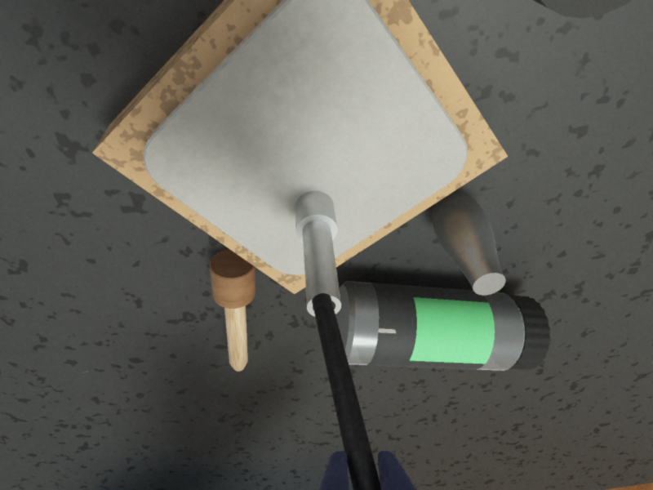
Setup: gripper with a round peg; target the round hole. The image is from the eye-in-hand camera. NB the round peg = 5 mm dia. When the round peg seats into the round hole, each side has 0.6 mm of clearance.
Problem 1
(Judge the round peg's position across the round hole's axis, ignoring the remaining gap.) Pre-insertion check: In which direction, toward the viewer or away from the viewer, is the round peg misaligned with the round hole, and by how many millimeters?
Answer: Toward the viewer, 3.6 mm

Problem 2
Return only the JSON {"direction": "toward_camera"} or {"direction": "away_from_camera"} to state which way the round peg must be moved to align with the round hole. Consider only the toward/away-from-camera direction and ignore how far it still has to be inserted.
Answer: {"direction": "away_from_camera"}

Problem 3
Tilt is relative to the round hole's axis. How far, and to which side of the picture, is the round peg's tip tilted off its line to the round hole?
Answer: 6.3° to the left

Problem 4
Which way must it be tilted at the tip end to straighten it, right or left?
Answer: right
